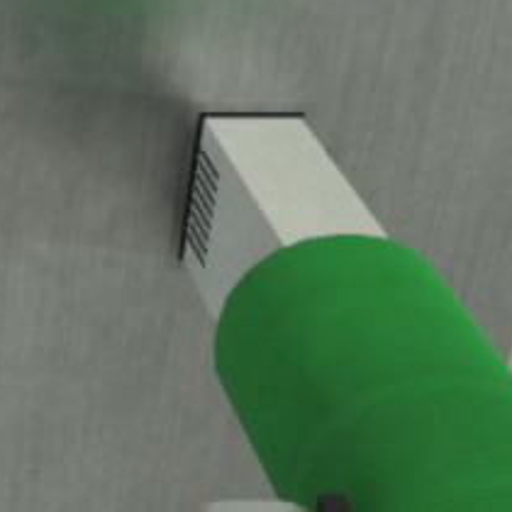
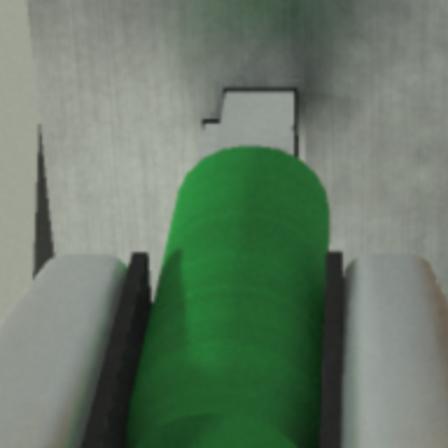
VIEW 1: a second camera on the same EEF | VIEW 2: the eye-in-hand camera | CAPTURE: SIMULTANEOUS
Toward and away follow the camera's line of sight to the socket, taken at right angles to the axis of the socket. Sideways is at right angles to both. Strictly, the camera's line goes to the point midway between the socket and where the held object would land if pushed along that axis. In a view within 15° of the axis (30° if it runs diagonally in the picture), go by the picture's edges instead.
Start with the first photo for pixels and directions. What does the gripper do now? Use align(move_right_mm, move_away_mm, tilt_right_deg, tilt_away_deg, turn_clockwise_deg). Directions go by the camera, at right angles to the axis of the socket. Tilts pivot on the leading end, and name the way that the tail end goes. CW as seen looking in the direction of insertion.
align(0.0, 0.0, 0, 0, 0)
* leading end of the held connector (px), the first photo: (239, 189)
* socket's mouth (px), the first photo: (239, 187)
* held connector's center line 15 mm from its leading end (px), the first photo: (325, 327)
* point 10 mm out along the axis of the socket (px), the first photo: (293, 275)
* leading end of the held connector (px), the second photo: (262, 145)
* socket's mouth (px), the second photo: (261, 144)
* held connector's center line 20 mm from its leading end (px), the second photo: (250, 241)
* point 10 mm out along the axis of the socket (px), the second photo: (256, 189)
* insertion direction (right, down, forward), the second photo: [0.02, -0.47, 0.88]
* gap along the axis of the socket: 0.2 mm
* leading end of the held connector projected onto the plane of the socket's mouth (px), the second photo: (262, 144)
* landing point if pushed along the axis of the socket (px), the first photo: (239, 187)
